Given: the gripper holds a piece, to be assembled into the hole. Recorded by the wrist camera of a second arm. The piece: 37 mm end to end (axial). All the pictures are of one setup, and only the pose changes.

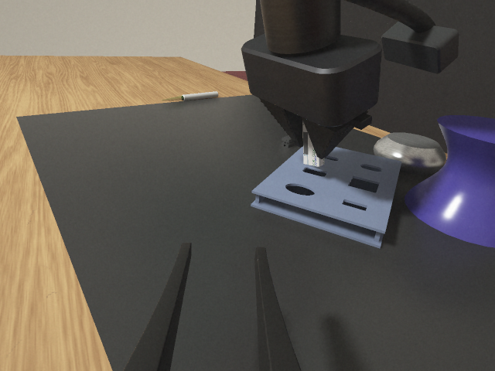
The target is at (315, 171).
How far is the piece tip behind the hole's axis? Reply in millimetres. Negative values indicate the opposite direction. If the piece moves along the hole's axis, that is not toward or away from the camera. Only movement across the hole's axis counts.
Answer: -12
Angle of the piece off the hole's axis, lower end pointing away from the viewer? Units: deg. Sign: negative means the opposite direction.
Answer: -2
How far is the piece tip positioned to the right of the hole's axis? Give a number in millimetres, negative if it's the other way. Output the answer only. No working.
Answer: -2

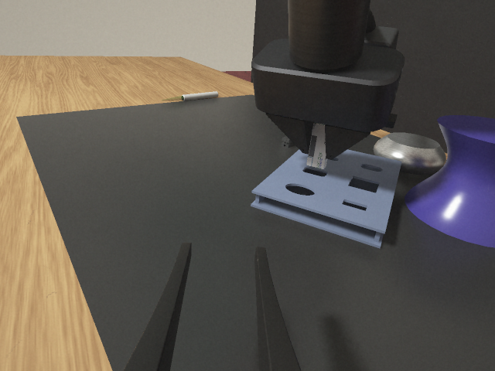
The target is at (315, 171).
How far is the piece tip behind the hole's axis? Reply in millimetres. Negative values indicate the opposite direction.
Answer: 0
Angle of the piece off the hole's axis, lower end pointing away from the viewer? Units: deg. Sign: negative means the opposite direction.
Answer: 0
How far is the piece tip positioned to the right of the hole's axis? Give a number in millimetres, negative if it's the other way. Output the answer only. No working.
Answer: 0

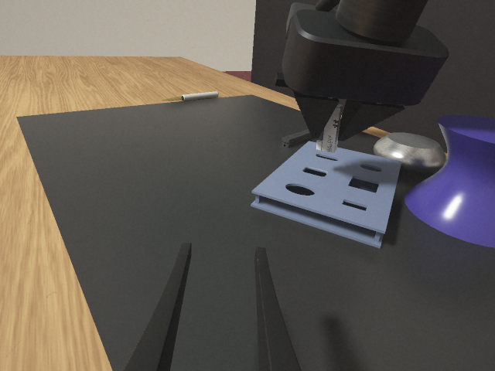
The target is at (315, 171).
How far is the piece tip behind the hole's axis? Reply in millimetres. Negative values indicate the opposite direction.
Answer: -2
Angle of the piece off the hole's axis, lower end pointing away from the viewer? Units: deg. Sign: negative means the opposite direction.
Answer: 5
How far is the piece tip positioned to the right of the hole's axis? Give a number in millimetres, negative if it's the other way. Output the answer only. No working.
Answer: 6

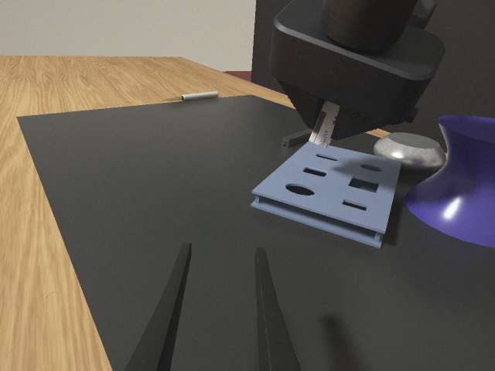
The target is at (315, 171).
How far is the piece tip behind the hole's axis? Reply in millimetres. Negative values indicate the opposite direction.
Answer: -6
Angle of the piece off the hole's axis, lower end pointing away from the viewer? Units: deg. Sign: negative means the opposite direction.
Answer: 8
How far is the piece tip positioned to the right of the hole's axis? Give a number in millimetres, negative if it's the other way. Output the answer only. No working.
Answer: -1

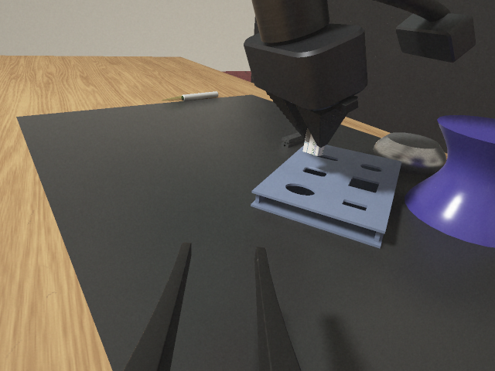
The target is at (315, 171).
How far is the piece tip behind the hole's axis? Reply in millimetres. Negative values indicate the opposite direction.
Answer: -3
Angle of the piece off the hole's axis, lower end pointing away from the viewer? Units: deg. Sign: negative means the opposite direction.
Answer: -9
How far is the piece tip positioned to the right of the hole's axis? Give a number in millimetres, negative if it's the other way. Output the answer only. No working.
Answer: -5

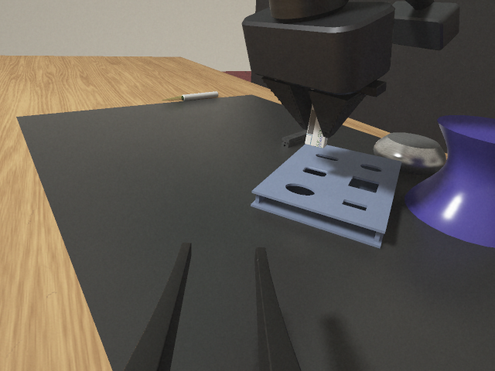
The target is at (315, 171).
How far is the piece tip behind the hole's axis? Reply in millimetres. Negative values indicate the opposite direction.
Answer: -14
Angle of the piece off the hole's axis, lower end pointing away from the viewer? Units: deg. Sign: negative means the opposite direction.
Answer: -2
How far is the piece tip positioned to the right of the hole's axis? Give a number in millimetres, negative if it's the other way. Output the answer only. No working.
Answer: -4

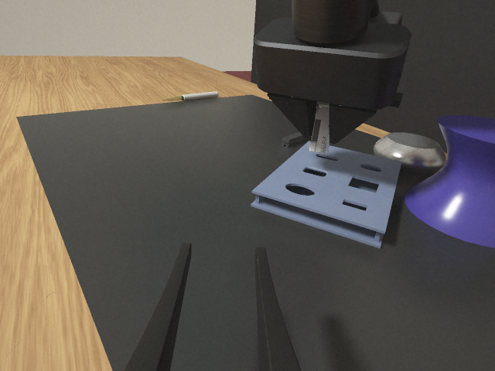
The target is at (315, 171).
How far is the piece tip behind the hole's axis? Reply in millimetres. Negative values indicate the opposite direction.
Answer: 0
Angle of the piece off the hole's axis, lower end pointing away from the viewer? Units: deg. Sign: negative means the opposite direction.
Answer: -1
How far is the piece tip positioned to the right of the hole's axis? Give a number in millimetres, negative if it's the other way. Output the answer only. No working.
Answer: 0

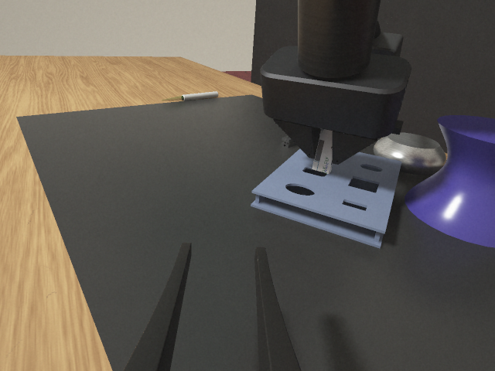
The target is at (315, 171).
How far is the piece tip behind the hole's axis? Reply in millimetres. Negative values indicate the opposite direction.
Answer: 3
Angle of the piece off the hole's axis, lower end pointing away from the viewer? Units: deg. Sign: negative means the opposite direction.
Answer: -4
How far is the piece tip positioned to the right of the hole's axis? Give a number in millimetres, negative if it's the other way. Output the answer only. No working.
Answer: 5
